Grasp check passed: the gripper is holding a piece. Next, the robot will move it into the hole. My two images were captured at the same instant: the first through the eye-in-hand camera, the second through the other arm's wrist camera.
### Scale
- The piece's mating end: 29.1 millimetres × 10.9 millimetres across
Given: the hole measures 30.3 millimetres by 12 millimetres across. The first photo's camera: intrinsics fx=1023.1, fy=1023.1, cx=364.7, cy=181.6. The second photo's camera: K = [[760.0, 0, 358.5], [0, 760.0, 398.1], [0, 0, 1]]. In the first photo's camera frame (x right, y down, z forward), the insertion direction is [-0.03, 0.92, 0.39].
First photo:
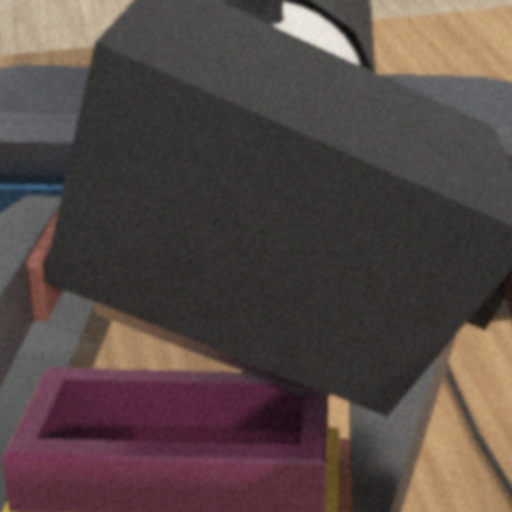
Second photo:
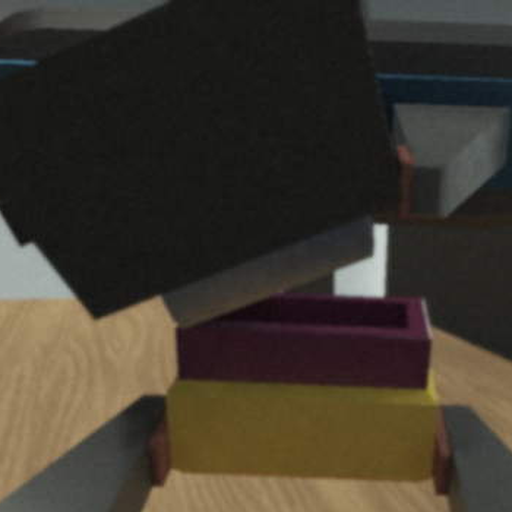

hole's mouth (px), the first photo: [177, 410]
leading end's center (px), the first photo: [211, 335]
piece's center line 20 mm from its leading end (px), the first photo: [276, 200]
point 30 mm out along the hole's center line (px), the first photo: [166, 180]
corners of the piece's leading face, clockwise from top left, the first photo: [115, 273], [315, 353], [312, 399], [96, 314]
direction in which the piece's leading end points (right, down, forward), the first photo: [-0.43, 0.84, 0.34]
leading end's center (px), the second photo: [280, 281]
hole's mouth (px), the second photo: [308, 311]
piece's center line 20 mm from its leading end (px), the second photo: [217, 141]
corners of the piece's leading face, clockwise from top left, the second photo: [198, 303], [373, 237], [373, 256], [183, 328]
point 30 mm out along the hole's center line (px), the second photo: [310, 98]
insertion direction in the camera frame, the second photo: [-0.04, 0.90, 0.43]
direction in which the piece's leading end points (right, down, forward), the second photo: [0.36, 0.84, 0.41]
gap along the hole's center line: 6 mm
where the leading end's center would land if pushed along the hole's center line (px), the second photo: [280, 325]
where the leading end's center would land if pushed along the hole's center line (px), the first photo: [213, 379]
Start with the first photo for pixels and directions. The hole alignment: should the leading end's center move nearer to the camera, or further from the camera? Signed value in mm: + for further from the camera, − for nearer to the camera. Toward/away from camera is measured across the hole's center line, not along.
-6
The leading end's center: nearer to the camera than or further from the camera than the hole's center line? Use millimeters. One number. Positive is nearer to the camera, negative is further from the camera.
-6
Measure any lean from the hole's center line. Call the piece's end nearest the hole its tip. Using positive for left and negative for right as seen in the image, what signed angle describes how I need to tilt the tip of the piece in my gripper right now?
-23.3°
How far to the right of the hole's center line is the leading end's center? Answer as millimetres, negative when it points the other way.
4
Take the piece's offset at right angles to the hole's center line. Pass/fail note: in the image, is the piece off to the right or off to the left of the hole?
Off to the right
